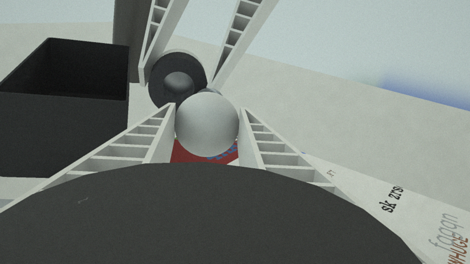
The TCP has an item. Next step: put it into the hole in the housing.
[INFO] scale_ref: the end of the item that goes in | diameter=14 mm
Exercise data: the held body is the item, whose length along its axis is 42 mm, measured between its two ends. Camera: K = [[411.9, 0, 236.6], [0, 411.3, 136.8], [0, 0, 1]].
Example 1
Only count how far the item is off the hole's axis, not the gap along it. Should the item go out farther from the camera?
No

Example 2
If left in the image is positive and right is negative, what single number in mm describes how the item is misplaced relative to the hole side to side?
-12.8 mm

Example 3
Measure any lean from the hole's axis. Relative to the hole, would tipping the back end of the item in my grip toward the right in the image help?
Yes
